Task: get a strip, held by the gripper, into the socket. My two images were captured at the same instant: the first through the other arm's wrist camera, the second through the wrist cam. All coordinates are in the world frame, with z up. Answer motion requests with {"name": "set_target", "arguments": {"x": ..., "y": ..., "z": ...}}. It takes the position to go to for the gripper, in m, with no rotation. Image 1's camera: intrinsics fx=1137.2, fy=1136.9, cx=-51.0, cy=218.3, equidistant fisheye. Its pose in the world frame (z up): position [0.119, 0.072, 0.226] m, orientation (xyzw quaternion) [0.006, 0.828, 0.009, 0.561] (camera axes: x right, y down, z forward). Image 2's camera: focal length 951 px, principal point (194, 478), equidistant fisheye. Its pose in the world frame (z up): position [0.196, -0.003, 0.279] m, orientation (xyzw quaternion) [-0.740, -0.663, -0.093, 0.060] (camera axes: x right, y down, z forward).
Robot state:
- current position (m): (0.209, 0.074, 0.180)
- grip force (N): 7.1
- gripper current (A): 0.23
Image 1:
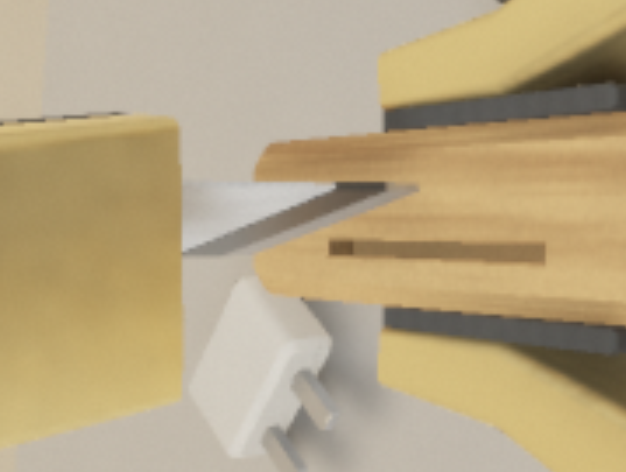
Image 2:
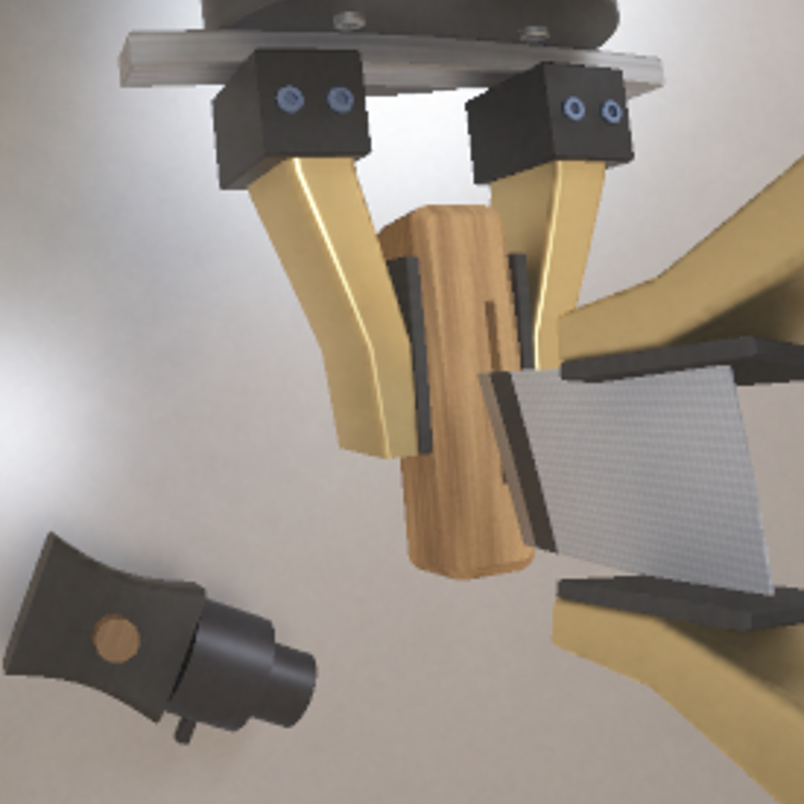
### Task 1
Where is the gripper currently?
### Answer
(0.209, 0.074, 0.180)
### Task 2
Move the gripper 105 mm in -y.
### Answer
{"name": "set_target", "arguments": {"x": 0.209, "y": -0.031, "z": 0.180}}
